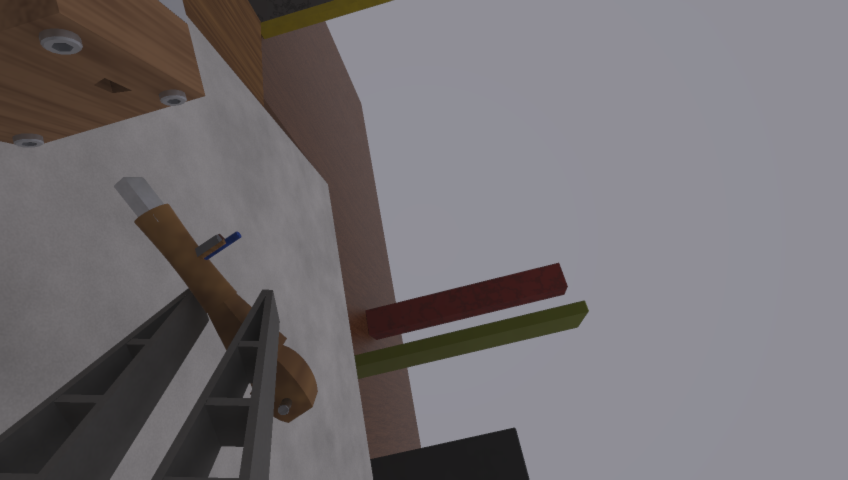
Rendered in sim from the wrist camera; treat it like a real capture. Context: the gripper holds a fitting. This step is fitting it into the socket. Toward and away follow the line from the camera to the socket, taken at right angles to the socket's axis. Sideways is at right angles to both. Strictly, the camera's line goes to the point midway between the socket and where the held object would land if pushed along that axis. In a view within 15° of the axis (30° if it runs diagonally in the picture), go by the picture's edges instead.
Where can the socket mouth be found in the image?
x=111, y=86
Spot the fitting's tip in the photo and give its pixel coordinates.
x=126, y=181
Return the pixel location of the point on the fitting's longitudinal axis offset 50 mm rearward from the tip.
x=262, y=354
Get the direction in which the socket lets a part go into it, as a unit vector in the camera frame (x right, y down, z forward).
[-0.25, -0.97, 0.02]
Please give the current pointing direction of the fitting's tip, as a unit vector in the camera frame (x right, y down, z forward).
[-0.55, -0.82, -0.16]
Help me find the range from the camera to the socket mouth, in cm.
12.5 cm
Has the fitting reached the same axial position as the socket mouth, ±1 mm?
no
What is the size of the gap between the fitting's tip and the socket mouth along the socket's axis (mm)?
21.9 mm
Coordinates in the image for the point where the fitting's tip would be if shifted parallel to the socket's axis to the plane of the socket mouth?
x=104, y=87
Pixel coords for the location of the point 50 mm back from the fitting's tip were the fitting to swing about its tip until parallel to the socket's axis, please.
x=179, y=398
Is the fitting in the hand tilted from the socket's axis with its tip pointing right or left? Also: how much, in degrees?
left, 22°
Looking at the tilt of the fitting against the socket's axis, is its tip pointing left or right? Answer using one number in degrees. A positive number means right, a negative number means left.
-22
